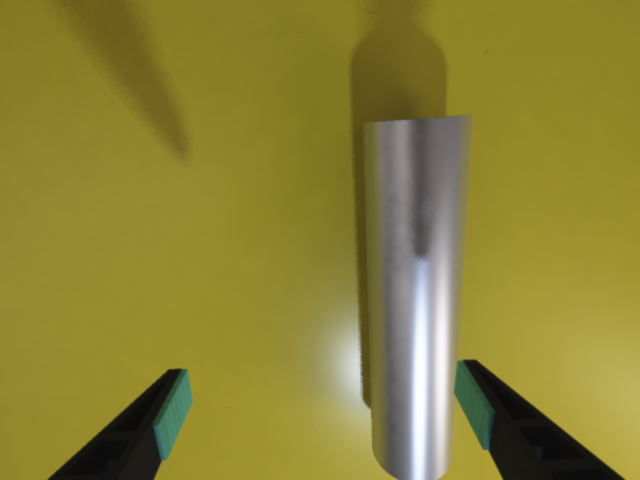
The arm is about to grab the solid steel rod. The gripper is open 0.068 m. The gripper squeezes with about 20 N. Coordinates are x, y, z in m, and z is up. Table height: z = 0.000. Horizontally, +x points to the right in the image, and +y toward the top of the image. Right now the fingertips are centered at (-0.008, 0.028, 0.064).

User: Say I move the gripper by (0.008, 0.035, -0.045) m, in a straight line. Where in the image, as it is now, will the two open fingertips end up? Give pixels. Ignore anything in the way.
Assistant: (246, 210) and (443, 204)

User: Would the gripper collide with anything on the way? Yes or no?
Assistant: Yes

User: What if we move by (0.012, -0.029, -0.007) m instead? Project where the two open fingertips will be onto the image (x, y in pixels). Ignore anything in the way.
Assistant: (249, 449) and (476, 441)

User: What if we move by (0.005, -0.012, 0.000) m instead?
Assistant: (213, 422) and (467, 414)
